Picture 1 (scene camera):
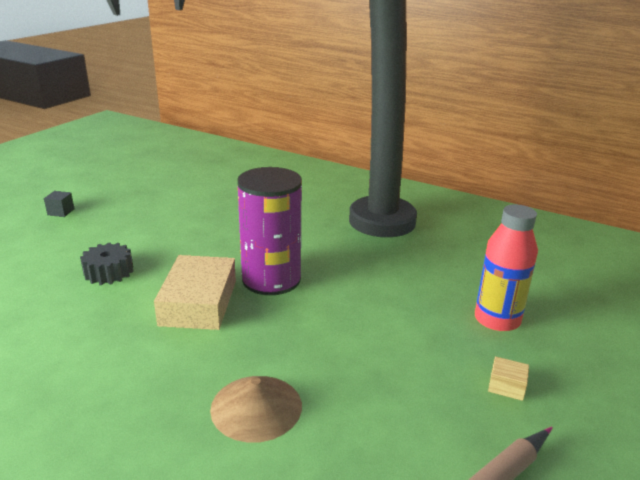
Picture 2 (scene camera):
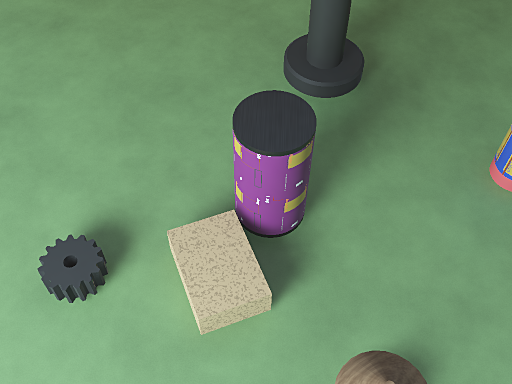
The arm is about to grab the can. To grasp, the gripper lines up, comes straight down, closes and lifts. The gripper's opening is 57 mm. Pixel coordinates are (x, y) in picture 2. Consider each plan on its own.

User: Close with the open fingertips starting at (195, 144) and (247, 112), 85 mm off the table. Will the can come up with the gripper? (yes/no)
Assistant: no

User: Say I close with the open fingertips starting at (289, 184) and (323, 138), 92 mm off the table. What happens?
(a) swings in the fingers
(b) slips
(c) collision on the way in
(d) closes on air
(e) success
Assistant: b
